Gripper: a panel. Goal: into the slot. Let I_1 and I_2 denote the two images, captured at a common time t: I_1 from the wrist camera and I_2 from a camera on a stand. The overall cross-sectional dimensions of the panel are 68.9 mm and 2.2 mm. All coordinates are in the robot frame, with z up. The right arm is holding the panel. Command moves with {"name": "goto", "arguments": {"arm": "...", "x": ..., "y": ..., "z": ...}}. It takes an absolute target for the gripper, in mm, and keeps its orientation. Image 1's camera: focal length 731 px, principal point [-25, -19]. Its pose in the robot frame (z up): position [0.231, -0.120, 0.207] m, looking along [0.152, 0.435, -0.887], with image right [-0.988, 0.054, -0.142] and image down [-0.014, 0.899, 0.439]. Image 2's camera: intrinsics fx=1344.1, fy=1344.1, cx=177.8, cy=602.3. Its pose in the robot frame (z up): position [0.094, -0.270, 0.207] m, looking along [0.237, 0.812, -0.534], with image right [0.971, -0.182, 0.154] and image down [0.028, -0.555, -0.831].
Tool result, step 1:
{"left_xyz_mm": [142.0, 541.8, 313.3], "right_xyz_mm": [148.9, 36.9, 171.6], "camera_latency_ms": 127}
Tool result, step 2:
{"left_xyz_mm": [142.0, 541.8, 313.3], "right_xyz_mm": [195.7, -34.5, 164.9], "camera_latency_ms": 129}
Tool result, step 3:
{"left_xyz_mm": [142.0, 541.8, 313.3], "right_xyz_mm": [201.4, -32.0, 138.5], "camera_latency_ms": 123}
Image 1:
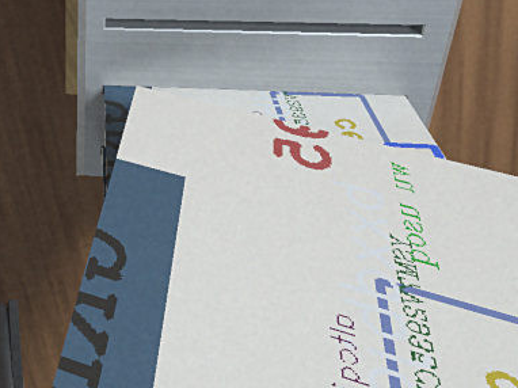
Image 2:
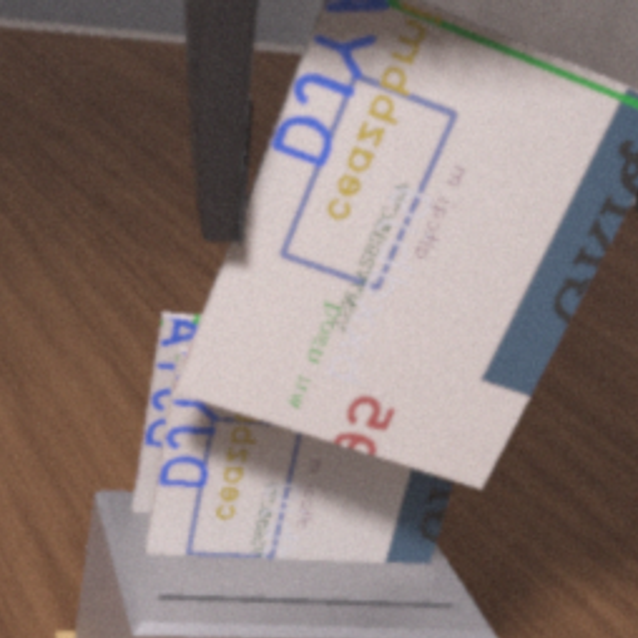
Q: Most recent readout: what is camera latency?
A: 123 ms

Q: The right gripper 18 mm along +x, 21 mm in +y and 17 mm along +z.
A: {"name": "goto", "arguments": {"arm": "right", "x": 219.4, "y": -11.0, "z": 155.5}}

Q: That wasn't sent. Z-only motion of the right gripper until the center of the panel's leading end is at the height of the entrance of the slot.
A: {"name": "goto", "arguments": {"arm": "right", "x": 201.4, "y": -32.0, "z": 99.6}}

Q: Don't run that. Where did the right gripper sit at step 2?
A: [195.7, -34.5, 164.9]
